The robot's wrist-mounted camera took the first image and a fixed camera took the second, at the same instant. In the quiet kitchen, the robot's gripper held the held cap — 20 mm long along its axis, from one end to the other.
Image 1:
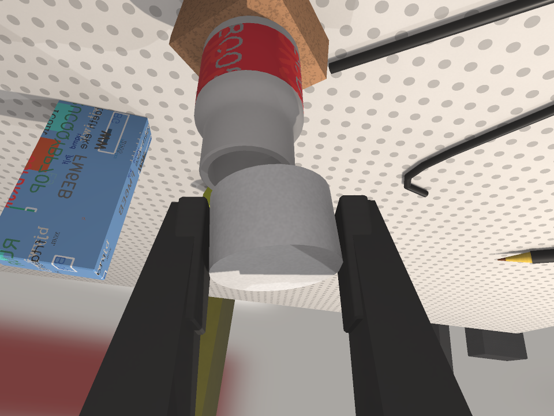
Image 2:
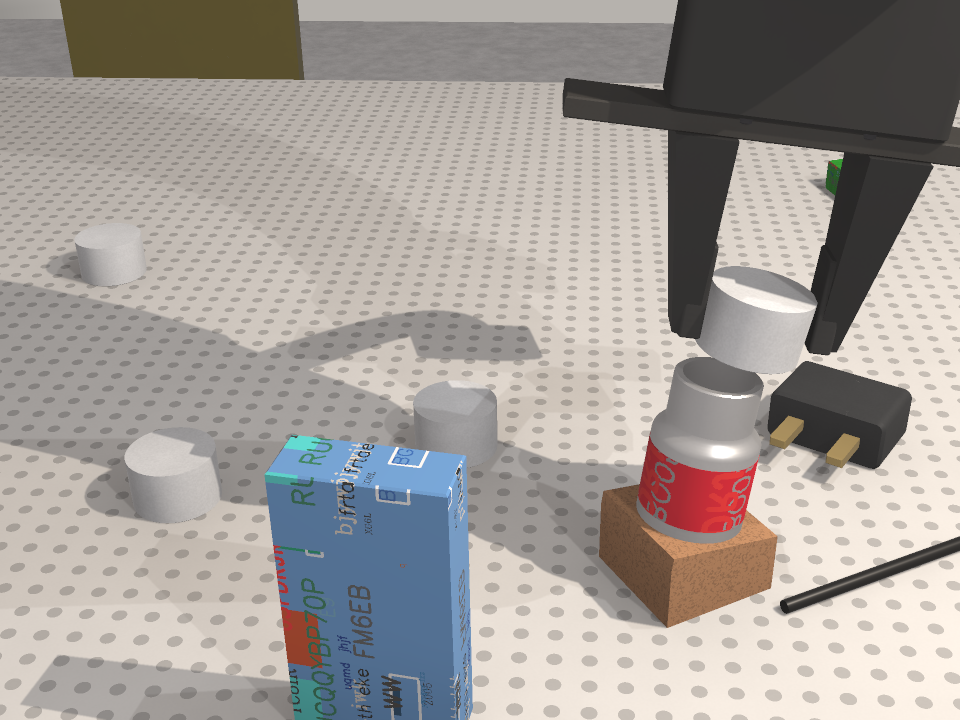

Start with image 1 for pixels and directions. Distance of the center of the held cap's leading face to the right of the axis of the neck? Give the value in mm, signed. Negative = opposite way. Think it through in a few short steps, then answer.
Leading end at x=270, y=198, neck at x=247, y=176
Gap along the axis ≈ 9.1 mm
Pushed straight on, it lands at x=270, y=171
Its miss has a component of 22.7 px right
Scale that way ≈ 3.53 px/mm
Offset = 22.7 / 3.53 = 6.4 mm
Answer: 6.4

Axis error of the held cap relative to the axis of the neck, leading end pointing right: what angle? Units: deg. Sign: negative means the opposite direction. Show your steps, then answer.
Leading end at x=270, y=198
20 mm back along its center line: x=276, y=270
If it were straight, that would be at x=270, y=269
The difference has a component of 5.8 px right
At about 4.16 px/mm, that's 5.8 / 4.16 = 1.4 mm
Its tail end leans asin(1.4 / 20) = 4° that way, so its leading end points left
Answer: -4

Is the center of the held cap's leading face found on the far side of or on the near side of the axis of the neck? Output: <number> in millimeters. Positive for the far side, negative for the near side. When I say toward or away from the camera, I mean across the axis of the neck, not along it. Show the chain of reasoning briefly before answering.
Image 1: leading end at x=270, y=198, neck at x=247, y=176
Image 2: leading end at x=745, y=348, neck at x=719, y=375
Let g be the gap along the axis, d the offset away from image 1's camera, and s the offset to the right in image 1
s ≈ 6.4 mm
In image 1 it looks 5.8 mm out along the axis: 0.81 g + 0.58 d - 0.02 s = 5.8
In image 2 it looks 9.7 mm out along the axis: 0.91 g - 0.41 d + 0.07 s = 9.7
Solving: g = 9.1 mm, d = -2.4 mm
Answer: -2.4
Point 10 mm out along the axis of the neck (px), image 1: x=246, y=206
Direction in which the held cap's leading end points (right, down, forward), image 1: [-0.08, -0.87, 0.49]
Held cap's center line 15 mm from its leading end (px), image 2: x=759, y=304
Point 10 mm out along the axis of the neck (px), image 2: x=725, y=346
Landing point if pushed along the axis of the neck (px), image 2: x=739, y=375
